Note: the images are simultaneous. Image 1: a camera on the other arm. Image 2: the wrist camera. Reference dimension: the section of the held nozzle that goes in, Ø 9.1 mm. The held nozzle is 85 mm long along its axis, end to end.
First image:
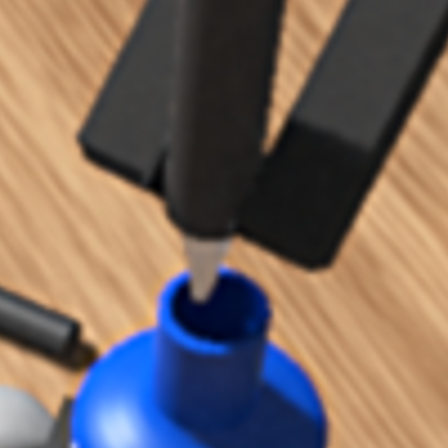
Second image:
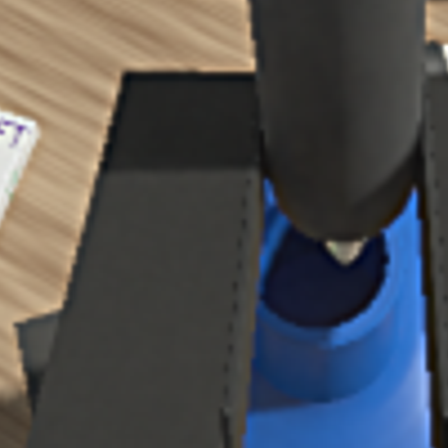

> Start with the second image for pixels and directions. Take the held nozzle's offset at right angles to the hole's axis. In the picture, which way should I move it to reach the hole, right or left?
left
